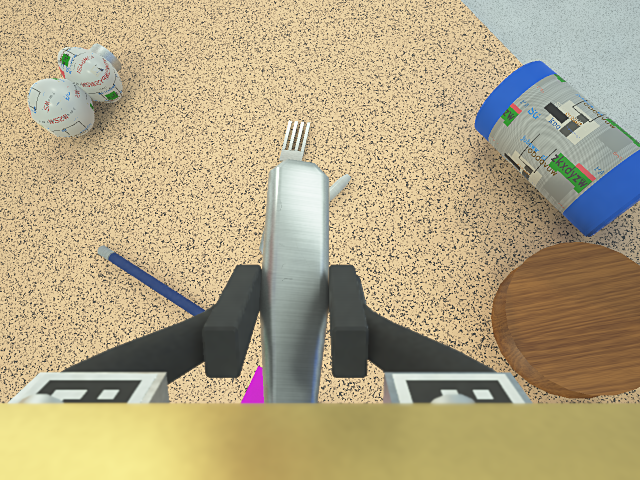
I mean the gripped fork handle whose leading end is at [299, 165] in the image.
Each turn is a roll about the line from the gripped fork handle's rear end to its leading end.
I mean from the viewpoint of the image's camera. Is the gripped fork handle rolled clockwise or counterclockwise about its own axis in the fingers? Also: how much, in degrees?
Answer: 14 deg clockwise
